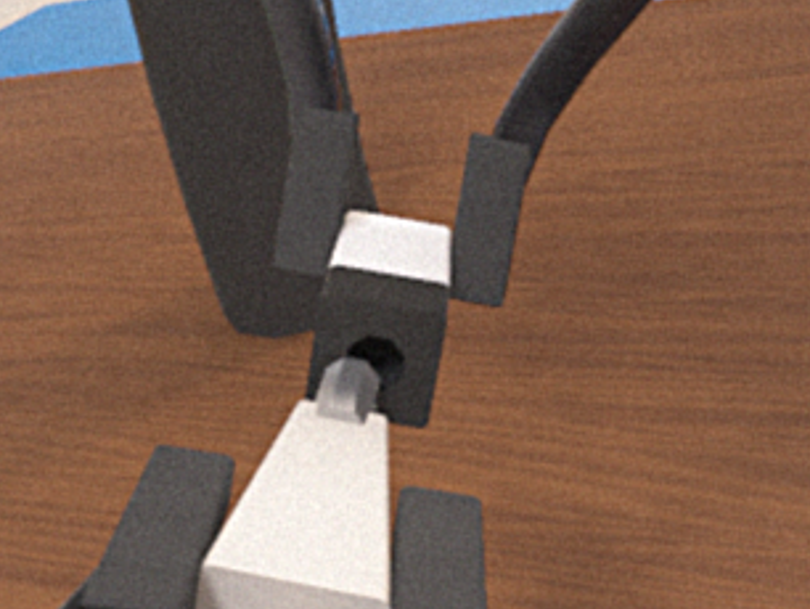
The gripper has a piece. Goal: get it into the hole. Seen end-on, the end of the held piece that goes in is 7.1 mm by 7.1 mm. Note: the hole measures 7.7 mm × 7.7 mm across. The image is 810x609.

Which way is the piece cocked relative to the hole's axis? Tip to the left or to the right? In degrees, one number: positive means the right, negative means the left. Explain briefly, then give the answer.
Tip at (351, 382)
30 mm back along its center line: (312, 529)
If it were straight, that would be at (321, 525)
The difference has a component of 8.4 px to the left
At about 9.59 px/mm, that's 8.4 / 9.59 = 0.9 mm
Its rear end leans asin(0.9 / 30) = 2° that way, so its tip points to the right
Answer: 2
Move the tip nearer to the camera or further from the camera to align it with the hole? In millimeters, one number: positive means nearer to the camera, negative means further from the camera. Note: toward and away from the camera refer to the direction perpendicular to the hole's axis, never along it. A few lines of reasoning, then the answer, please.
Tip at (351, 382), hole at (374, 363)
Gap along the axis ≈ 1.2 mm
Pushed straight in, it lands at (352, 377)
Its miss has a component of 18.7 px further from the camera
Scale that way ≈ 6.82 px/mm
Offset = 18.7 / 6.82 = 2.7 mm
Answer: 2.7
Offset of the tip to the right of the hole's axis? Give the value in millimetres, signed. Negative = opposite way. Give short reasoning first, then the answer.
Tip at (351, 382), hole at (374, 363)
Gap along the axis ≈ 1.2 mm
Pushed straight in, it lands at (352, 377)
Its miss has a component of 18.9 px to the left
Scale that way ≈ 7.58 px/mm
Offset = 18.9 / 7.58 = 2.5 mm
Answer: -2.5
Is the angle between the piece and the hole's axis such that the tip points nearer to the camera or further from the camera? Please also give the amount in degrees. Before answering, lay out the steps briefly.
If it were straight, the piece would be seen about 30° from end-on
It's seen about 31° from end-on
Its rear end leans 31 - 30 = 1° further from the camera, so its tip points nearer to the camera
Answer: nearer, 1°
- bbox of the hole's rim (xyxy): [344, 335, 404, 390]
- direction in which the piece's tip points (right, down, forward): [0.10, -0.27, 0.96]
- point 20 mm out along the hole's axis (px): (359, 447)
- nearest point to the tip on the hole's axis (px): (373, 367)
